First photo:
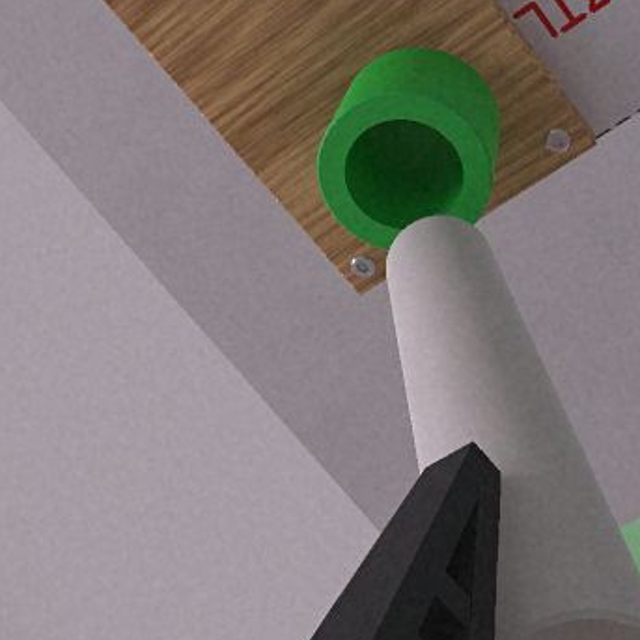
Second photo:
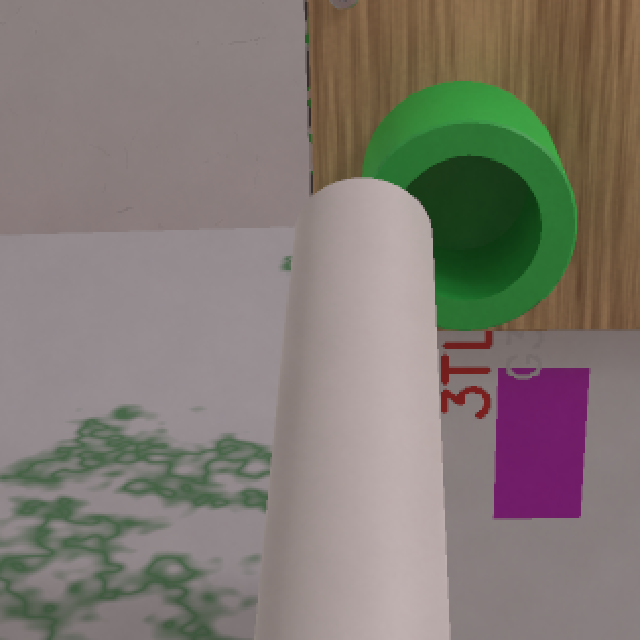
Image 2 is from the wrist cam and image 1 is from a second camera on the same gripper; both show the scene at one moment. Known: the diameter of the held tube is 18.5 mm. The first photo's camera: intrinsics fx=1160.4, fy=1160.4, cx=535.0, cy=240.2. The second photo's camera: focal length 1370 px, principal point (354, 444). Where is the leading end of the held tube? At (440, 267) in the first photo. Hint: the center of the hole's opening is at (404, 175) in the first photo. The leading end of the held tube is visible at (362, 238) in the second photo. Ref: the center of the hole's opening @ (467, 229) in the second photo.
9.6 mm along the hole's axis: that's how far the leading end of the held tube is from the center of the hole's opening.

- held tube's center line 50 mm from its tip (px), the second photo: (356, 494)
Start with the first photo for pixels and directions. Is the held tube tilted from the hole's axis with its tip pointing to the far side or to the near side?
far side
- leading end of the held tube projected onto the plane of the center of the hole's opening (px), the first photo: (445, 242)
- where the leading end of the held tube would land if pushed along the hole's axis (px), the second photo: (364, 217)
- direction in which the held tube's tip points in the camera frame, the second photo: [0.02, -0.65, 0.76]
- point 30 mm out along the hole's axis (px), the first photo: (378, 253)
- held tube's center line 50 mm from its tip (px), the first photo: (477, 389)
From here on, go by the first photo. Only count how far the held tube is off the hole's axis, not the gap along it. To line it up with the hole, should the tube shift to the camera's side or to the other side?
the camera's side
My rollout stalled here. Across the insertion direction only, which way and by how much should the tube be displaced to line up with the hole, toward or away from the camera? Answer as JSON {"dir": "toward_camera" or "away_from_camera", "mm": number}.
{"dir": "toward_camera", "mm": 10.4}
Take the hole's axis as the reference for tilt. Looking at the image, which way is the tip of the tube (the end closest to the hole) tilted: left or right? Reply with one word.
left
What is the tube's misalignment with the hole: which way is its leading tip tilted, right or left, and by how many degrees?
Left, 9 degrees
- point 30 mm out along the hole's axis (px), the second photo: (478, 305)
